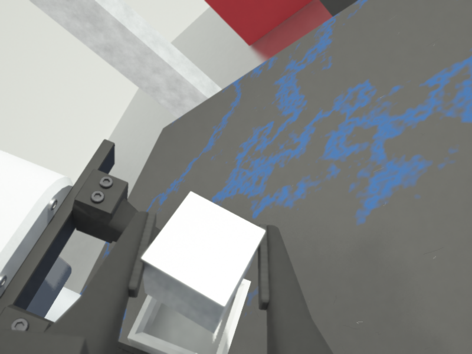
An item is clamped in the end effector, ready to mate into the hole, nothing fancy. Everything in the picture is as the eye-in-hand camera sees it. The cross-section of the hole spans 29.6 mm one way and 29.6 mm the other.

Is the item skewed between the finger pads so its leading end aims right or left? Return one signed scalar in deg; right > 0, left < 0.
-2
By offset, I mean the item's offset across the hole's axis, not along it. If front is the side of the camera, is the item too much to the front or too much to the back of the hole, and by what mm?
Too much to the back, 1.8 mm.
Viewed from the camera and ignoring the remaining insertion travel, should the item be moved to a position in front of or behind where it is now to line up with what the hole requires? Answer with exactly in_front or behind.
in_front
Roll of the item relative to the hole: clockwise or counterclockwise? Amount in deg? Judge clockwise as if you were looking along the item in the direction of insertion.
clockwise, 9°
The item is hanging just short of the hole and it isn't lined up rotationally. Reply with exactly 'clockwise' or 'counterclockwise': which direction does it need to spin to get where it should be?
counterclockwise
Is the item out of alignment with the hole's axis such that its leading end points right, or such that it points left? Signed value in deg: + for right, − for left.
-2
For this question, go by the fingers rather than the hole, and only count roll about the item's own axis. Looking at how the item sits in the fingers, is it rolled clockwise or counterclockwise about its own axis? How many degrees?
clockwise, 24°
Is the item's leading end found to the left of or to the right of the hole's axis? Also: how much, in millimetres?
right, 1.6 mm
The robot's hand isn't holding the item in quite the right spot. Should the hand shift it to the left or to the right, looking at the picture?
It should shift it to the left.
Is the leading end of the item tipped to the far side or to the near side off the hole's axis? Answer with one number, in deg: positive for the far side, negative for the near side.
-1
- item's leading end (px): (199, 279)
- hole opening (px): (192, 307)
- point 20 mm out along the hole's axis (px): (193, 291)
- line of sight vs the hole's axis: 16°
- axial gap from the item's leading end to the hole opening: 27.5 mm
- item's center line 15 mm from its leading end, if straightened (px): (201, 262)
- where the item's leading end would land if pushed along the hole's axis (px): (196, 303)
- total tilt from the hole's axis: 2°
